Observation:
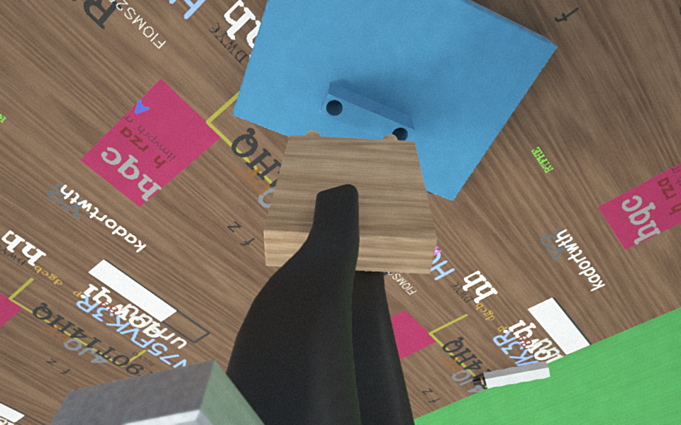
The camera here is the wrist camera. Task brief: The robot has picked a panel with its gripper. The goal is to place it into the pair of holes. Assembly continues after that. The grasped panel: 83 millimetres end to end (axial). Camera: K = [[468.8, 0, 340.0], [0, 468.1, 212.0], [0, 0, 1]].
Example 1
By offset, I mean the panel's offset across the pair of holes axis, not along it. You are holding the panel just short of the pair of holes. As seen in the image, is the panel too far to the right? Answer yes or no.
No

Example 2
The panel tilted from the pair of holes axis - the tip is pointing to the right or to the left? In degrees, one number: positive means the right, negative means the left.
0

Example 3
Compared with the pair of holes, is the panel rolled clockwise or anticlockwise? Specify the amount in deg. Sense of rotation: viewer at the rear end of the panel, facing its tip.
21° anticlockwise

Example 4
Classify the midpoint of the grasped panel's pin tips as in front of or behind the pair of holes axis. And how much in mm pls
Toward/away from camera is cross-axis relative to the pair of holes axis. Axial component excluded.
0.1 mm behind

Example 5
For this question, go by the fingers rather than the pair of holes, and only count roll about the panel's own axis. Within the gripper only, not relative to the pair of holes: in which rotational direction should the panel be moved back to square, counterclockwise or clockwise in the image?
Counterclockwise

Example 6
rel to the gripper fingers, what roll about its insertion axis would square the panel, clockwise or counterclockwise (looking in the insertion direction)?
counterclockwise

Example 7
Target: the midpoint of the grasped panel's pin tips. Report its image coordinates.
(351, 138)

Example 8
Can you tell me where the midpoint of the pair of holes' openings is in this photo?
(367, 121)

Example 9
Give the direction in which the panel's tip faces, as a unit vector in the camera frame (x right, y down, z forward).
[0.03, -0.57, 0.82]

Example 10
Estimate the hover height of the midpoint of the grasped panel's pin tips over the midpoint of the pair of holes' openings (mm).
18.6

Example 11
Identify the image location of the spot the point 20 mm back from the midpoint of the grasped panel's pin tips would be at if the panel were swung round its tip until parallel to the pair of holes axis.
(351, 159)

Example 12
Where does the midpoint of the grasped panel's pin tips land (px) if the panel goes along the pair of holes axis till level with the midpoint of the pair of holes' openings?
(351, 122)
